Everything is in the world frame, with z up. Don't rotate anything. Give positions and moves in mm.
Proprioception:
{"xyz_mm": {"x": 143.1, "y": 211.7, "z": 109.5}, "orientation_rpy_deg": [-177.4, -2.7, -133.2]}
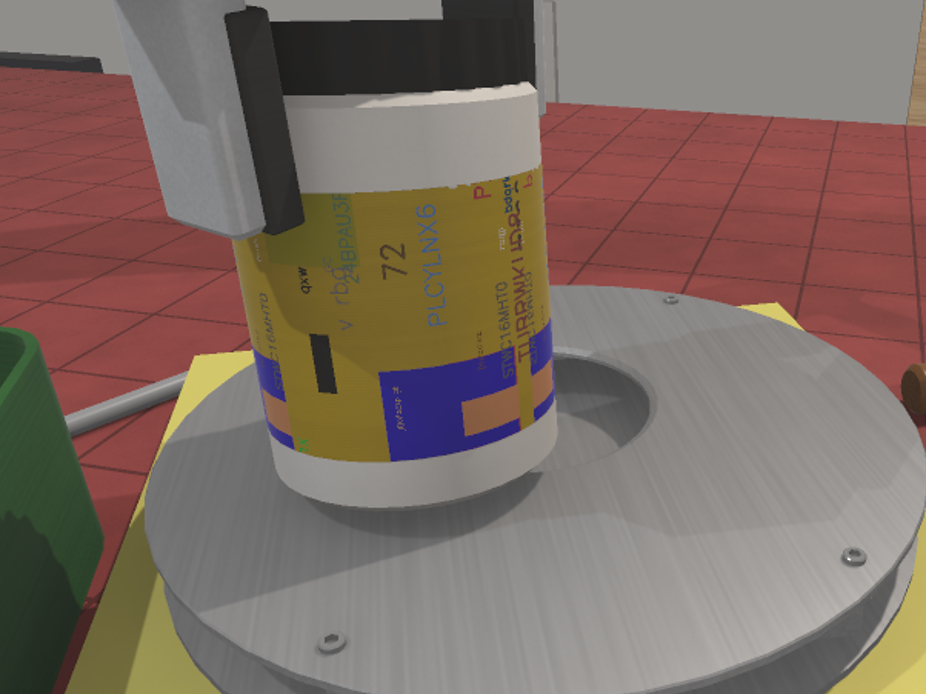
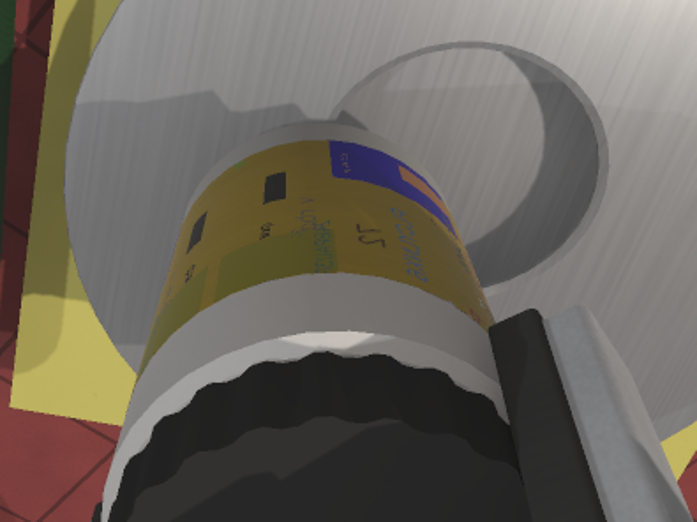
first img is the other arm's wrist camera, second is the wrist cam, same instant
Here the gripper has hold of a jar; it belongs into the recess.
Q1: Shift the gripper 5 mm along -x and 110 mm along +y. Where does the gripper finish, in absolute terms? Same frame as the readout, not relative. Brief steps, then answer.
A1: Now at {"x": 143.1, "y": 211.7, "z": 109.5}
Move by {"x": -5.0, "y": 110.0, "z": 0.0}
x: 143.1 - 5.0 = 138.1
y: 211.7 + 110.0 = 321.7
z: 109.5 + 0.0 = 109.5
Final answer: {"x": 138.1, "y": 321.7, "z": 109.5}
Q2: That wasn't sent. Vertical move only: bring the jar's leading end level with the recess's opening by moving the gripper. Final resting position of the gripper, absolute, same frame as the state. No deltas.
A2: {"x": 143.1, "y": 211.7, "z": 105.9}
